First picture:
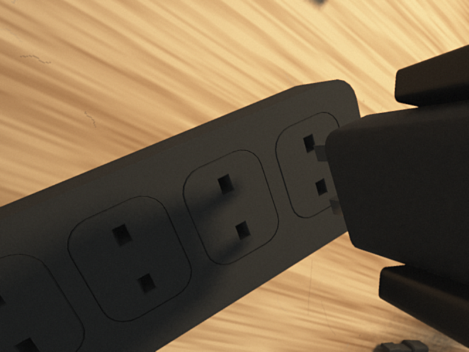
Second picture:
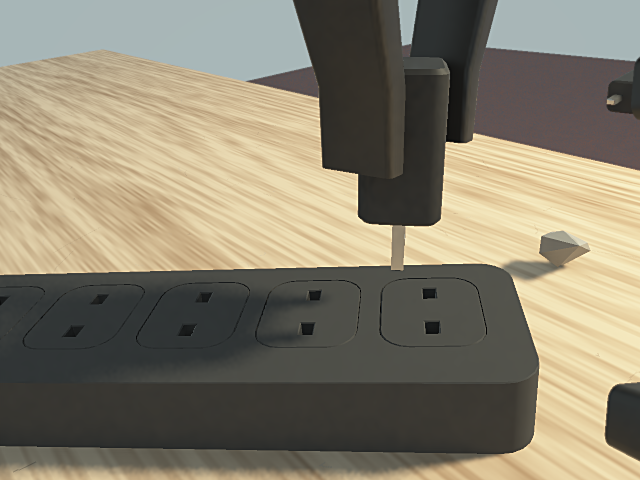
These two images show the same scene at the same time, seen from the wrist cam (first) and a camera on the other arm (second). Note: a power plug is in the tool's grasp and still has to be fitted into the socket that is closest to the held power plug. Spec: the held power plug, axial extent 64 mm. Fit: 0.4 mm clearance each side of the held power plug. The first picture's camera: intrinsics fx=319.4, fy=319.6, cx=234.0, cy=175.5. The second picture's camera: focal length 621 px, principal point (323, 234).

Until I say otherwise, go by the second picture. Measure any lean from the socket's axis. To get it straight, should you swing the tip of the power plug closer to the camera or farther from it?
farther

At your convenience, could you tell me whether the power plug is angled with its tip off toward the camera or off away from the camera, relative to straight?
Toward

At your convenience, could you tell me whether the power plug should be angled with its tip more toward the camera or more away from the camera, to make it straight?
Away

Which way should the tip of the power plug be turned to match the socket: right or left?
Right

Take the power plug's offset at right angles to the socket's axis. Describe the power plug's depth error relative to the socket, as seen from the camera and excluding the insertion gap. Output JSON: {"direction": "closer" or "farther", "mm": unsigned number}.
{"direction": "farther", "mm": 2.6}

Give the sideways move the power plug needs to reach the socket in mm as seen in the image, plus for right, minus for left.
+10.7 mm

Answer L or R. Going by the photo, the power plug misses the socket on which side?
L

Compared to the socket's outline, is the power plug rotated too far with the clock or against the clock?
with

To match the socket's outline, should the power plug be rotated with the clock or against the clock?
against

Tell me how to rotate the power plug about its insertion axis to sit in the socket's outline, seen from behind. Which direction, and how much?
Counterclockwise, 2 degrees

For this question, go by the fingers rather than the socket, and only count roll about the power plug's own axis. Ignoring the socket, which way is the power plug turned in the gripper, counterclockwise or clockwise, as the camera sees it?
It's turned counterclockwise in the gripper.

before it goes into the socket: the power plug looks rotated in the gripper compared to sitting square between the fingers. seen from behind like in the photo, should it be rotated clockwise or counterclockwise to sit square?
clockwise

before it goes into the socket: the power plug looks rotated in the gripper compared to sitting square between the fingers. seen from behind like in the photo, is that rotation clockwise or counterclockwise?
counterclockwise
